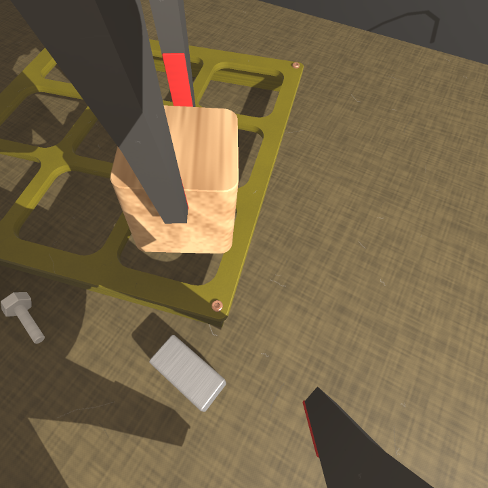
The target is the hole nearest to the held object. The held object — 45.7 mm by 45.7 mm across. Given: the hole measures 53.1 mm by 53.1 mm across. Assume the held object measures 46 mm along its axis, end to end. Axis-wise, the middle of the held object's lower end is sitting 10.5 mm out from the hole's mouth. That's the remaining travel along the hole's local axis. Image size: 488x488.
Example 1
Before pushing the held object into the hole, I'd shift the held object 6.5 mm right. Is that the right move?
No. That move goes the wrong way. Swing the held object's back end 5.2 deg left, pivoting on its leading end. Turn it 16.6 deg clockwise, as seen from its back end. Move the held object 6.5 mm left. Then slide it straight in.
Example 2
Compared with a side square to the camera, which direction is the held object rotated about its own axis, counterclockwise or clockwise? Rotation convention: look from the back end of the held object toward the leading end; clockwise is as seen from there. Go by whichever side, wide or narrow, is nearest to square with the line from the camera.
clockwise
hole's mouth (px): (179, 231)
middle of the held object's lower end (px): (186, 213)
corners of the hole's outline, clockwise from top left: (152, 183), (241, 202), (211, 289), (110, 263)
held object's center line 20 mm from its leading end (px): (183, 187)
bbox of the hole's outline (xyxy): [110, 183, 241, 289]
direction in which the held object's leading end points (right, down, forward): [-0.07, 0.51, 0.86]
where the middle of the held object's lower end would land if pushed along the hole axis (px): (189, 224)
